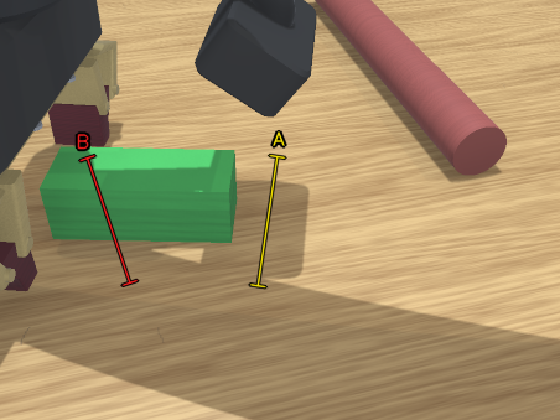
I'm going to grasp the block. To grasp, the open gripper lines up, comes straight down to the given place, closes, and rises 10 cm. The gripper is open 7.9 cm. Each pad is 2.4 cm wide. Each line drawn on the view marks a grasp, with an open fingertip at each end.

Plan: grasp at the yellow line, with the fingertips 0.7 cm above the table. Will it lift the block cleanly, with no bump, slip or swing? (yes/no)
no
